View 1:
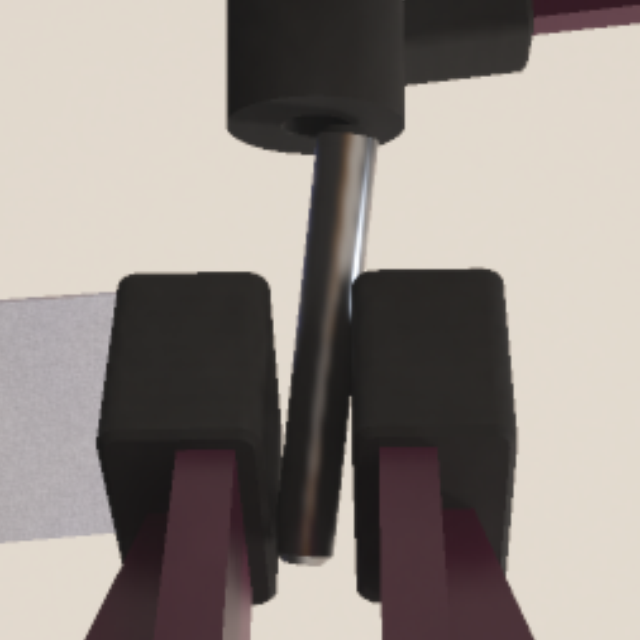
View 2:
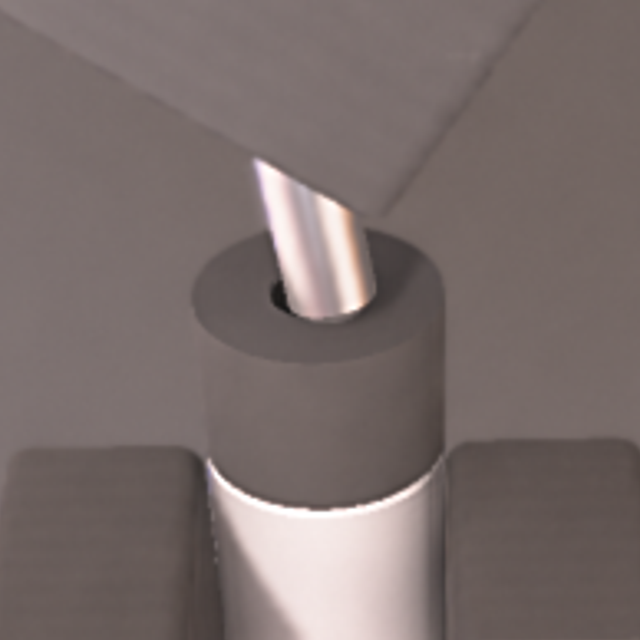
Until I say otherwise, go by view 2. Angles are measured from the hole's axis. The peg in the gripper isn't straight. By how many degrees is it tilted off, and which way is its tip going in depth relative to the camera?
8°, tip toward the camera
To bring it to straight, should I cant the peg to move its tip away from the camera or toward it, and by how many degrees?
Tip away from the camera, 8°
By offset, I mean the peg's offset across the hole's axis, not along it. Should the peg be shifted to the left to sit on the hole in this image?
Yes
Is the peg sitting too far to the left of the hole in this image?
No
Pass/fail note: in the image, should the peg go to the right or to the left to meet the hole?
To the left
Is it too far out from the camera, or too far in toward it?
Too far in toward the camera, 2.5 mm.
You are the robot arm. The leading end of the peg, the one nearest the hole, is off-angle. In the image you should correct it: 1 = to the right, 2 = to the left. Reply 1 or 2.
2
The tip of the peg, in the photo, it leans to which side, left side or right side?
right
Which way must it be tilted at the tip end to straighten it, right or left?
left
